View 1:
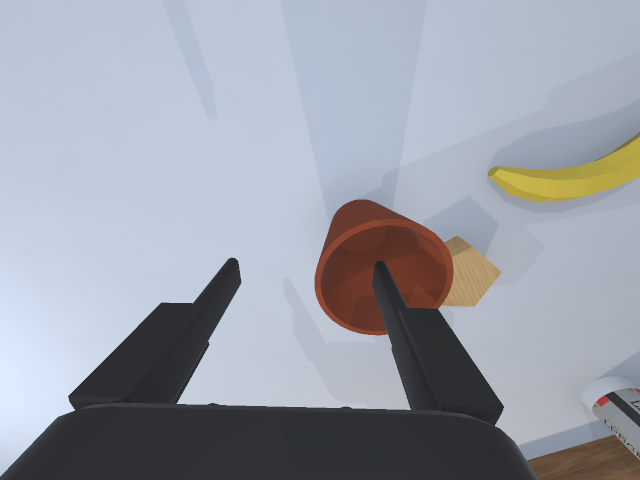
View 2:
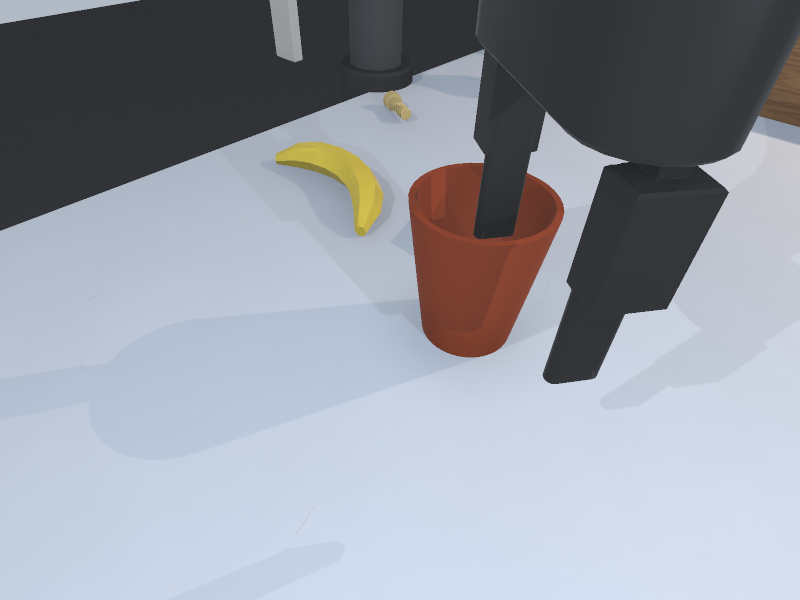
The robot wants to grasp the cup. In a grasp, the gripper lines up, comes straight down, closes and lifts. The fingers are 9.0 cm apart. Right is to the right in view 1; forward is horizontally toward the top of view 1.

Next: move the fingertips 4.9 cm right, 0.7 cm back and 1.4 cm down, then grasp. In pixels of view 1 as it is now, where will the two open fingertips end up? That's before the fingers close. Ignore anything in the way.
[313, 269] and [434, 272]

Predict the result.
It's held firmly, and lifts cleanly.

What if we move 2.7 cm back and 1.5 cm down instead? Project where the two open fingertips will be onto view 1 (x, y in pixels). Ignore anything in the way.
[251, 290] and [365, 293]

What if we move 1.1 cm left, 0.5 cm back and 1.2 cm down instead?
[232, 268] and [354, 270]

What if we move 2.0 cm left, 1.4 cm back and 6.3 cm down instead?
[243, 249] and [337, 250]

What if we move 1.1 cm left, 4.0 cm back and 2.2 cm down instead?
[243, 298] and [350, 300]
